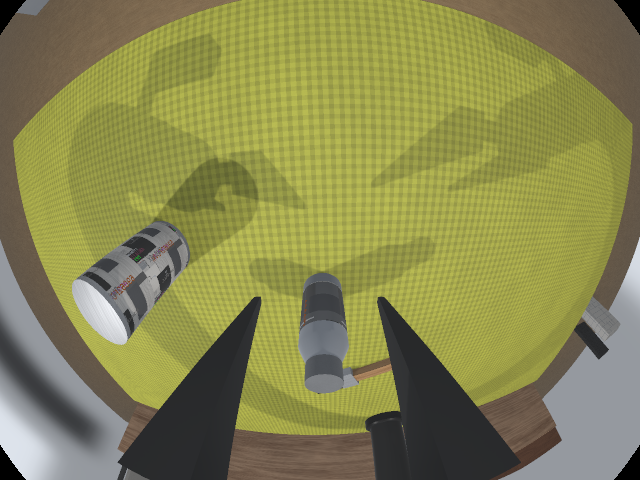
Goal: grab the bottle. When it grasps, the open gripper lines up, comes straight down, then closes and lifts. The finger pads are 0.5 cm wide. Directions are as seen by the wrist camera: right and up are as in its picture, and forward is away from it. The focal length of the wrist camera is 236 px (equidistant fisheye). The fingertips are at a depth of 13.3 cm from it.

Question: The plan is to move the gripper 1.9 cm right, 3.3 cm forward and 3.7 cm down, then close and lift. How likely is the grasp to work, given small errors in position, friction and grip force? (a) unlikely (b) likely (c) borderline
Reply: a
